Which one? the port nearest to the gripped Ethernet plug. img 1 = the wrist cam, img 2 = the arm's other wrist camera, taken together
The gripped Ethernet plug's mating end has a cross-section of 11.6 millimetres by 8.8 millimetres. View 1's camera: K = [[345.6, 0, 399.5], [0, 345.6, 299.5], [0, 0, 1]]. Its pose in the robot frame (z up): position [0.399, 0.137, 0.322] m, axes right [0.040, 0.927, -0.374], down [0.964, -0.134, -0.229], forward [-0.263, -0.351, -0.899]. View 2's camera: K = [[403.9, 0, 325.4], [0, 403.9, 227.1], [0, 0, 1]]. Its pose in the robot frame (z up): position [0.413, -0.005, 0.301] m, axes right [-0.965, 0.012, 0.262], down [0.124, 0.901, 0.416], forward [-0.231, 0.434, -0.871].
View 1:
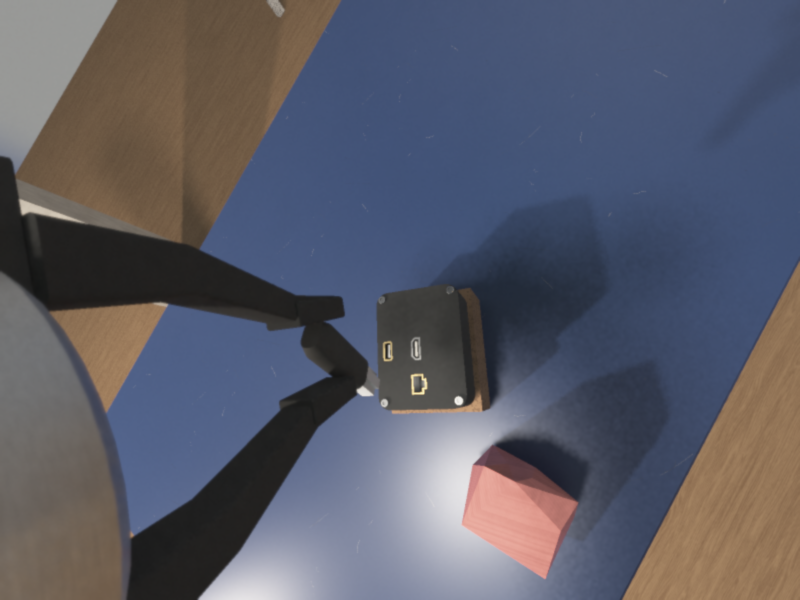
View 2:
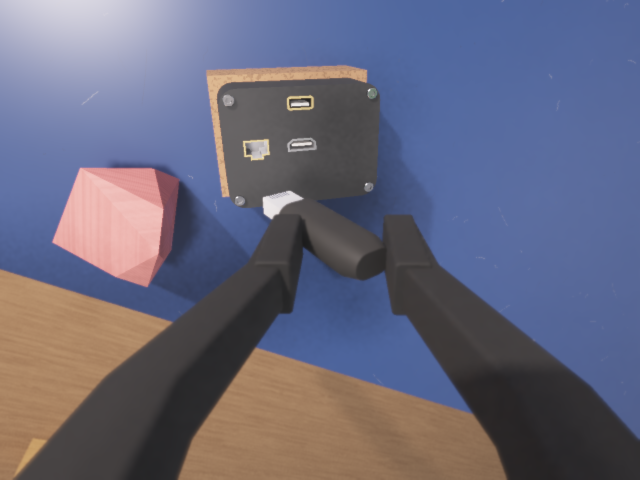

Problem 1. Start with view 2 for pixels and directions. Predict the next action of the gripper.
Tilt the gripped Ethernet plug's back end 19° left and 8° toward the camera, pivoting on its tip. Move the gripped Ethernet plug 1.5 mm right and 0.7 mm toward the camera. Then slide it straight in.
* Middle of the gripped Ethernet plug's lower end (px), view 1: [369, 385]
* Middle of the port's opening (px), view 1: [417, 384]
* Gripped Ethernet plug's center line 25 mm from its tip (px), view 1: [347, 365]
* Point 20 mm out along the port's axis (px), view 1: [408, 383]
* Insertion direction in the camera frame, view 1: [0.37, 0.23, 0.90]
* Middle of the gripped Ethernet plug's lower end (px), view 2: [276, 201]
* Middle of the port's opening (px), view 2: [256, 148]
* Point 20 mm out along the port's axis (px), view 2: [260, 157]
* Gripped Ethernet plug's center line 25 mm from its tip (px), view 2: [312, 225]
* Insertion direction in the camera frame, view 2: [-0.26, -0.42, 0.87]
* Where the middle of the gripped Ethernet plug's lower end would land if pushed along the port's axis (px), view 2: [254, 150]
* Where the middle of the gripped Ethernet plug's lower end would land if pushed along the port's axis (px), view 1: [419, 385]
